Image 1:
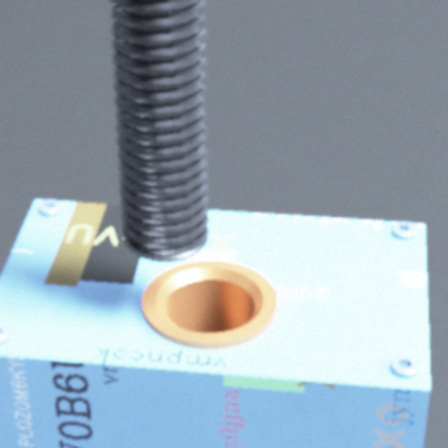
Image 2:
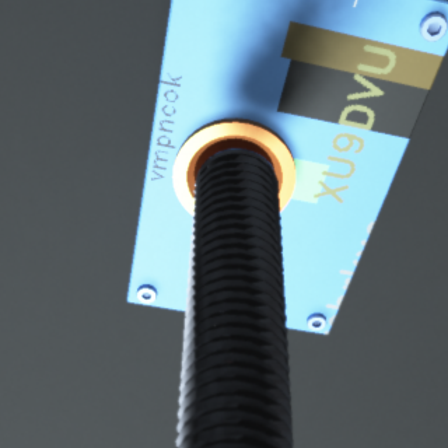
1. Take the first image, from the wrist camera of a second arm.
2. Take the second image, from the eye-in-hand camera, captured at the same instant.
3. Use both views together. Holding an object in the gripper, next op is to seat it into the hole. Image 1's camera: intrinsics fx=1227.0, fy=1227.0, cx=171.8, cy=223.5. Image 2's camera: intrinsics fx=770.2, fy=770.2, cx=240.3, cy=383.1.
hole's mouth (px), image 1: (209, 299)
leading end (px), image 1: (166, 239)
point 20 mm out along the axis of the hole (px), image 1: (209, 228)
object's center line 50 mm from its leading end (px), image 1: (159, 38)
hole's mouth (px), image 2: (234, 179)
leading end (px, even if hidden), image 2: (236, 183)
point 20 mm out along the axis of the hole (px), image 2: (234, 224)
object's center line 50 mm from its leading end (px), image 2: (235, 328)
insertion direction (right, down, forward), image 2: [0.00, -0.73, 0.68]
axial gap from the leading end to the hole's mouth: 17.3 mm
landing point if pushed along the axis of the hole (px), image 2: (237, 145)
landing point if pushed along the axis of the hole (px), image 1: (168, 300)
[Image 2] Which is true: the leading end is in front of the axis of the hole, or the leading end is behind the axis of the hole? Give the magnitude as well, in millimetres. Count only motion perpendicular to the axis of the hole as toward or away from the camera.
in front, 9.8 mm
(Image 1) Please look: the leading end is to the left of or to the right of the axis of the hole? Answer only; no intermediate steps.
left
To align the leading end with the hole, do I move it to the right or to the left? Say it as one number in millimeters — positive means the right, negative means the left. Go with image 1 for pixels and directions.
+9.8
